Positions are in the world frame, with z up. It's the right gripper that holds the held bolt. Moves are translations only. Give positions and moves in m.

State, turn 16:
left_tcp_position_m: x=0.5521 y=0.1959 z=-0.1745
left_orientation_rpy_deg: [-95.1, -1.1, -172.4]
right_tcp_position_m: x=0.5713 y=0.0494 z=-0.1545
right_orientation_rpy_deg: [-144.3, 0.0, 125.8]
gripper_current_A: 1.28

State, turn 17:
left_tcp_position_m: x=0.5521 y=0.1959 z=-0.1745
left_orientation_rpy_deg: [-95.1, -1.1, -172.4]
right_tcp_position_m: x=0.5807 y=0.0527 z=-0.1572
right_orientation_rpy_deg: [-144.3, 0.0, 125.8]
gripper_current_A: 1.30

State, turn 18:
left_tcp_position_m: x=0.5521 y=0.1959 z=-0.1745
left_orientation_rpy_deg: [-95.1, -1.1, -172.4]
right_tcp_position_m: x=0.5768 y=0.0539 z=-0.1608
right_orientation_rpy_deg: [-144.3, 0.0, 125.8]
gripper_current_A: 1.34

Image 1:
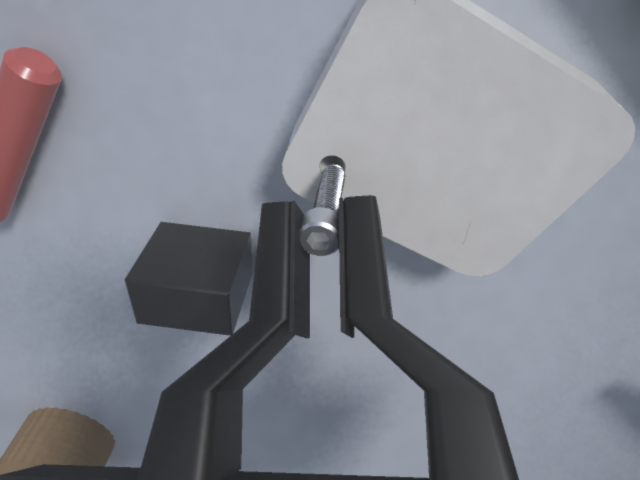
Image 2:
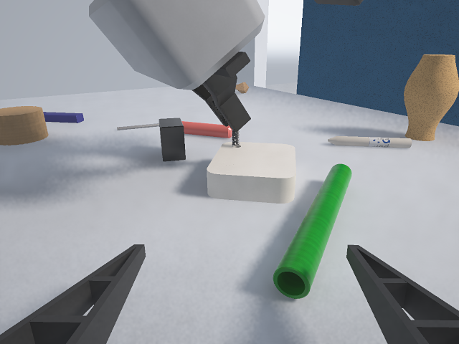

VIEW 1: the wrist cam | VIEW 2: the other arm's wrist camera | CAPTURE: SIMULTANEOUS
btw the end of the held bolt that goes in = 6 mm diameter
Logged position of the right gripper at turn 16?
x=0.5713 y=0.0494 z=-0.1545
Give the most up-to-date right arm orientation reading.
[-144.3, 0.0, 125.8]
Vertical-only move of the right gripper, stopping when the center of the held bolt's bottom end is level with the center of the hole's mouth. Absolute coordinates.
x=0.5768 y=0.0539 z=-0.1623
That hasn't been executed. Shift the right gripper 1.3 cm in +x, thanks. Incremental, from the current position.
x=0.0130 y=0.0000 z=0.0000
